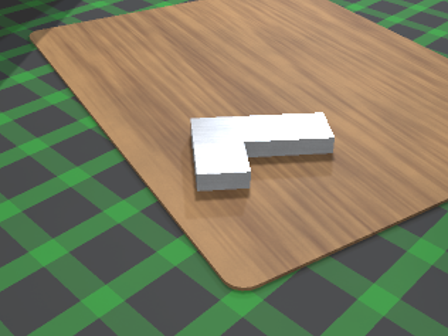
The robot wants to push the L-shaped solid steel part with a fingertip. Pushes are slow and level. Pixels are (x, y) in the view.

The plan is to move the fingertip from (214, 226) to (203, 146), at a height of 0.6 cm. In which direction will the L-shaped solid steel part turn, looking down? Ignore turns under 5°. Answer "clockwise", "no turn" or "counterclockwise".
clockwise

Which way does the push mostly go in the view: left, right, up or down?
up
